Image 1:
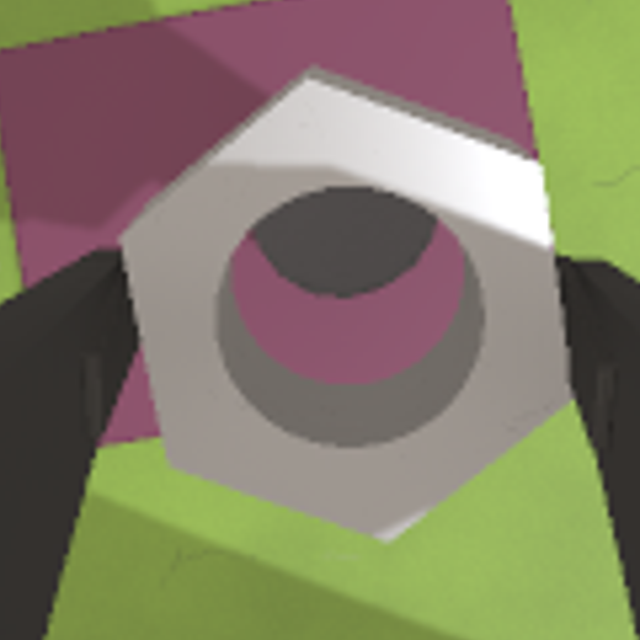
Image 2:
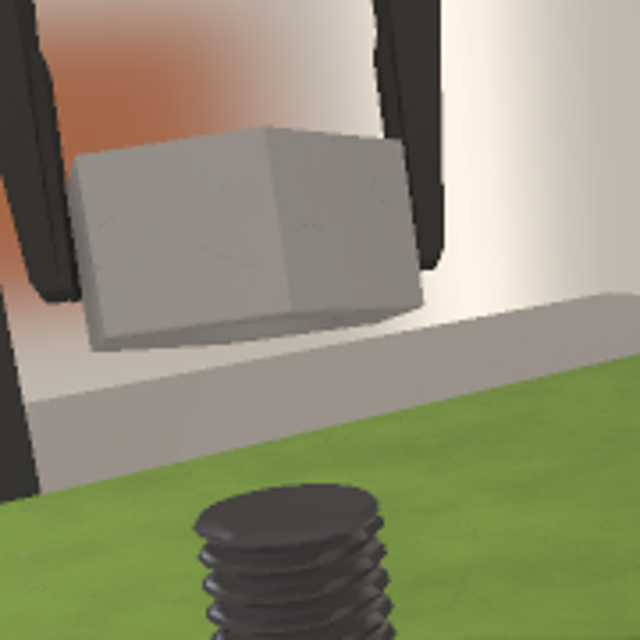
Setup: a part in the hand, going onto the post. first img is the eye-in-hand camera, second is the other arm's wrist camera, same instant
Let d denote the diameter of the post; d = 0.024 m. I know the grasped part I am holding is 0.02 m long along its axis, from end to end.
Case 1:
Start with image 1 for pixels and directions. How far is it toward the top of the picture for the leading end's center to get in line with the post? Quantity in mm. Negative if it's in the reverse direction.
8.8
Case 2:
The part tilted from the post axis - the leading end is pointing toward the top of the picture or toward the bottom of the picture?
Up
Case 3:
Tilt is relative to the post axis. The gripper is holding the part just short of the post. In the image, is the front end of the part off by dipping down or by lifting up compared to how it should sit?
up
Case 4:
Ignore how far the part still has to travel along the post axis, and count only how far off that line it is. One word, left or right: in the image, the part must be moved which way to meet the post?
left
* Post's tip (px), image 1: [342, 200]
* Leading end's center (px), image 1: [347, 273]
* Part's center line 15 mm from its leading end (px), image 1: [349, 306]
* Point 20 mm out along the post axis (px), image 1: [340, 190]
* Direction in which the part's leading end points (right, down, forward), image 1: [-0.01, -0.21, 0.98]
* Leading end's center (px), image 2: [255, 330]
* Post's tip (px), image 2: [287, 506]
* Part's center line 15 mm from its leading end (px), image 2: [236, 210]
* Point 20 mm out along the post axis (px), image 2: [266, 349]
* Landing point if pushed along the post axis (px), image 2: [277, 490]
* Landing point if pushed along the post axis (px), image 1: [348, 273]
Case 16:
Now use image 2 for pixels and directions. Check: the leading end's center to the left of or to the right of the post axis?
Left
